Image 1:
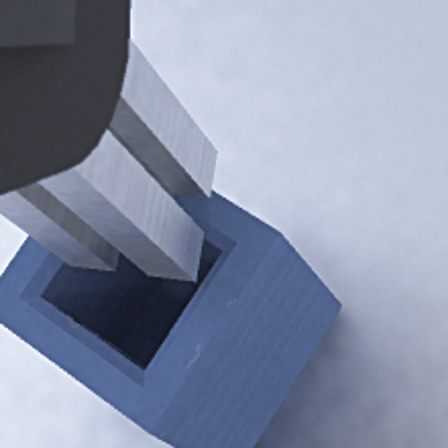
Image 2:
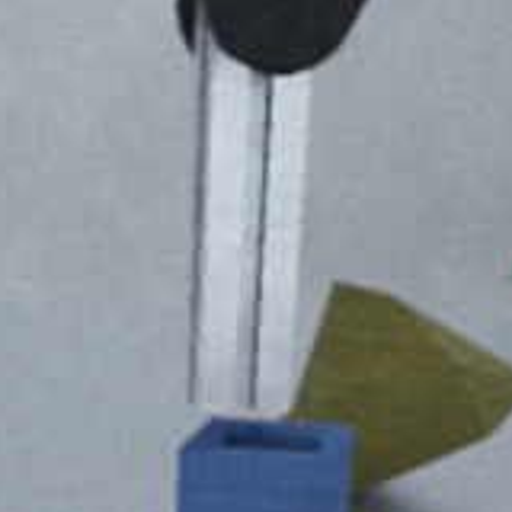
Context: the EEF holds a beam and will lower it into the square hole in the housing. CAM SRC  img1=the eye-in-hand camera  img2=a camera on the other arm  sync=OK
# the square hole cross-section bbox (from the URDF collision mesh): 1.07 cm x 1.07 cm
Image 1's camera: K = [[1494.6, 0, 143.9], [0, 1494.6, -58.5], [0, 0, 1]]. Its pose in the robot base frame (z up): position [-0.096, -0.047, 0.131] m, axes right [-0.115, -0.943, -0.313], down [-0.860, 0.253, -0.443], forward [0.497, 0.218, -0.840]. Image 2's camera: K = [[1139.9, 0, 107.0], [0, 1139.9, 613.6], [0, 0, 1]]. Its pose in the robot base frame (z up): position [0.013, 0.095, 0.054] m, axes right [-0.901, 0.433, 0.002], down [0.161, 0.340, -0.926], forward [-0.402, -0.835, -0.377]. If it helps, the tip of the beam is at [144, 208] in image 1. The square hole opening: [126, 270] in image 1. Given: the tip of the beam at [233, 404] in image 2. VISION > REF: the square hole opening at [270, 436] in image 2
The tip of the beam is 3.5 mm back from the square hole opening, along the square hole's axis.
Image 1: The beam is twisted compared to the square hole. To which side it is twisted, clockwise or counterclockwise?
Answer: Counterclockwise
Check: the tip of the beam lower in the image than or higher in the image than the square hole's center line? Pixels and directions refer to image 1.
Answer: Higher
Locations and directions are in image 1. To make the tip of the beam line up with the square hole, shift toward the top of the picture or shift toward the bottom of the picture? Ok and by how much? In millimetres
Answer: 3.6 mm down
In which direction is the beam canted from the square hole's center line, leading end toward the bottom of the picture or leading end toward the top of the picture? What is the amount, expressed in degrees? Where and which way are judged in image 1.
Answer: 1 degree up
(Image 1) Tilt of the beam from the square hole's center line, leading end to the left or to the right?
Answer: Left
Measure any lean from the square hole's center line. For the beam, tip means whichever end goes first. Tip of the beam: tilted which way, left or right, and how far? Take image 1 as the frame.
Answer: 2° to the left
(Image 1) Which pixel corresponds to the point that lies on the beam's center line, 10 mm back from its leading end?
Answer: [104, 169]
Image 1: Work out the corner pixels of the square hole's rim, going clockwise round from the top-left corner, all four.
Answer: [112, 178], [219, 247], [140, 368], [35, 293]
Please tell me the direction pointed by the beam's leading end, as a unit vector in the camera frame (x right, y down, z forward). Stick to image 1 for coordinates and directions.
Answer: [0.28, 0.43, 0.86]
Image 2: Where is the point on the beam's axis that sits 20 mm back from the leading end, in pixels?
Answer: [242, 221]
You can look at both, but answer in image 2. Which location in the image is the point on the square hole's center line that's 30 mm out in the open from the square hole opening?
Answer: [285, 158]
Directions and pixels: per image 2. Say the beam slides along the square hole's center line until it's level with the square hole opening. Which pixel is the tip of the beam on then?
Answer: [232, 434]
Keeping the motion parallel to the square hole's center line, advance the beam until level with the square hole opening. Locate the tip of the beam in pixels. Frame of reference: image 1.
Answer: [158, 221]
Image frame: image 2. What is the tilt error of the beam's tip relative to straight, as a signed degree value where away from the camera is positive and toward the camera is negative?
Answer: -3°
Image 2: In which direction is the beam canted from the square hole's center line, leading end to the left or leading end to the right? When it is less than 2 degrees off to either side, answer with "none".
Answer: none
